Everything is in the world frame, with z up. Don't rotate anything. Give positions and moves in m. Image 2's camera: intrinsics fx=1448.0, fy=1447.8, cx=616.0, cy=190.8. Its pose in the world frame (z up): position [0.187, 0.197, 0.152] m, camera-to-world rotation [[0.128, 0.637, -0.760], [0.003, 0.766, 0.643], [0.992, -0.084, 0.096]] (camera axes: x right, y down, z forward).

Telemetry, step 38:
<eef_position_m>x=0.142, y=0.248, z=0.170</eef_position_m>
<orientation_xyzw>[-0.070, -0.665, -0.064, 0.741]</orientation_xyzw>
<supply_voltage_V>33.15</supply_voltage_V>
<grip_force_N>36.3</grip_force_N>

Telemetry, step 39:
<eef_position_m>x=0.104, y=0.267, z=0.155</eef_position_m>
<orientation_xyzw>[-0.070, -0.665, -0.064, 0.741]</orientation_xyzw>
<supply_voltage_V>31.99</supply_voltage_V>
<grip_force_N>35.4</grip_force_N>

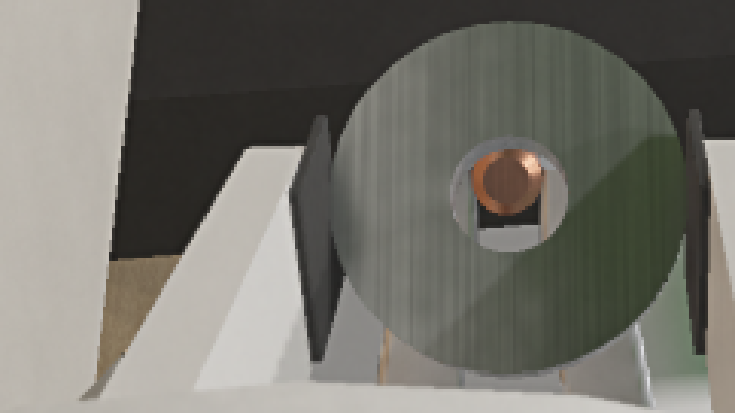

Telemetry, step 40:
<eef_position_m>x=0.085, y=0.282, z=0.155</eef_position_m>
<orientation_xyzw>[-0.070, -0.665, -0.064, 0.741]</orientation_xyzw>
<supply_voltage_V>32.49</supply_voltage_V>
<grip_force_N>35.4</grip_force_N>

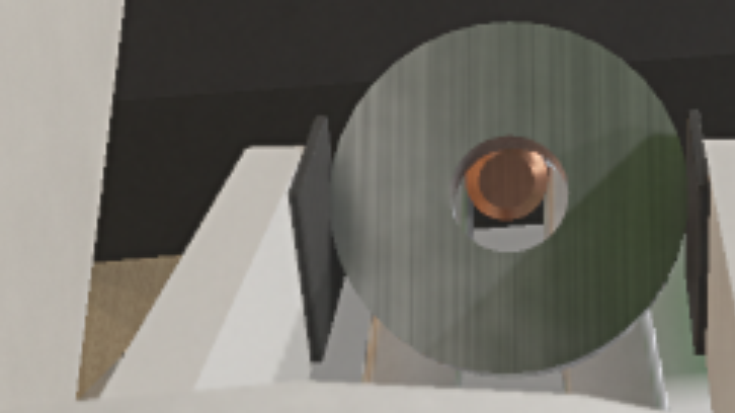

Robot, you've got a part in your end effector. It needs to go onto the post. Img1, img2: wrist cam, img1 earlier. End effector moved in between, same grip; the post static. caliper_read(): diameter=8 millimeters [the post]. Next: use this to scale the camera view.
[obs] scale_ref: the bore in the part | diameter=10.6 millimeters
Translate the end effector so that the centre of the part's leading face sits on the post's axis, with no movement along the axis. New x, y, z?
x=0.084, y=0.281, z=0.155
